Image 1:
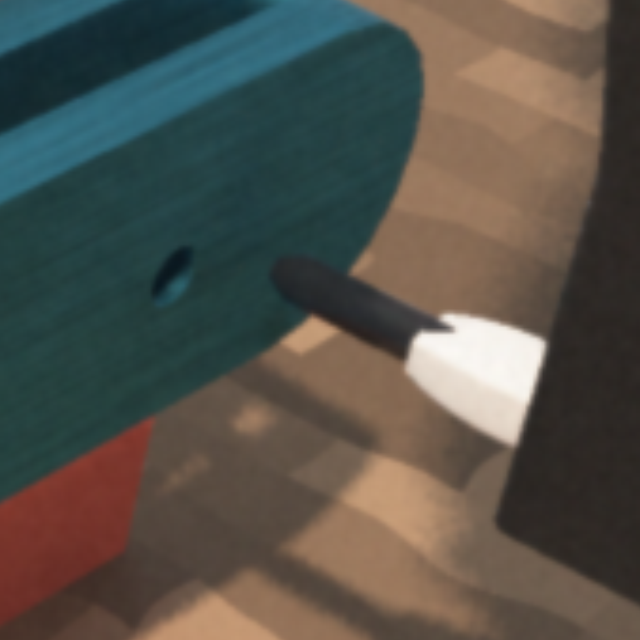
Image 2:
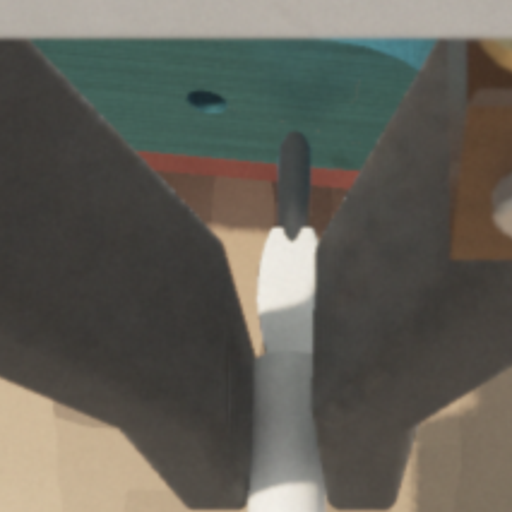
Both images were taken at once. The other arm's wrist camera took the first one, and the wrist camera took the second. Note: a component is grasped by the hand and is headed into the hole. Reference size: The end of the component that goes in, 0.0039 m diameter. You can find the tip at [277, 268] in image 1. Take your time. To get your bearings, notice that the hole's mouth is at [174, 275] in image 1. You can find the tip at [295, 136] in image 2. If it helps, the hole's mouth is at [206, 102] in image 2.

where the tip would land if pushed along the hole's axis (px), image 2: [297, 122]
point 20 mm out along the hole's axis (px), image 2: [181, 258]
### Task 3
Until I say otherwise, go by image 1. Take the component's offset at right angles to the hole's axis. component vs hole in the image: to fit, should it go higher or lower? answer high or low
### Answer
low
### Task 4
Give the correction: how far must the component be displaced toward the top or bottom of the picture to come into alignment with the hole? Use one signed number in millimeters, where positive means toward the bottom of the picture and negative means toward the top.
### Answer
+4 mm
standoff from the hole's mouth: 2 mm
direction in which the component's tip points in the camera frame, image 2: [0.00, -0.96, 0.28]
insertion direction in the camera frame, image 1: [-0.67, -0.52, 0.53]
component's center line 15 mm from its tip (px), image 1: [453, 356]
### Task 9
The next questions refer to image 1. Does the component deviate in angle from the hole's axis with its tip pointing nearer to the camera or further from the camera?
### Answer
nearer
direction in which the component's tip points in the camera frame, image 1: [-0.74, -0.48, 0.47]
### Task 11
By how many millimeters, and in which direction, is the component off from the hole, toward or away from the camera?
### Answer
10 mm away from the camera
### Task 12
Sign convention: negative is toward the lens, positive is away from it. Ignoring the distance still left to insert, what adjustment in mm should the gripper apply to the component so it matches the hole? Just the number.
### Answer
-10
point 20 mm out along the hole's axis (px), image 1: [396, 410]
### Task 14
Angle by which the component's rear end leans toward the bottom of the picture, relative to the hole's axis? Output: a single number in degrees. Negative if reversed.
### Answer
-4
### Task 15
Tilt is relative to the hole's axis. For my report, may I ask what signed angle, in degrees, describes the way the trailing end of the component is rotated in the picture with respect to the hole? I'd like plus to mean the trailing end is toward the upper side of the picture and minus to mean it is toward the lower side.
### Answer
+4°
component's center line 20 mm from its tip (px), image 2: [291, 292]
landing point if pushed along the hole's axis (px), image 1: [258, 257]
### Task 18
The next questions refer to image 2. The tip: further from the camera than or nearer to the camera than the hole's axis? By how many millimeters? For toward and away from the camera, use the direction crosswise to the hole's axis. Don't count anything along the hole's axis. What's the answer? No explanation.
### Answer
1 mm further
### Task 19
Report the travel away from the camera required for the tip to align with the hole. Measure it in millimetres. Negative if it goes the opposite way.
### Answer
-1
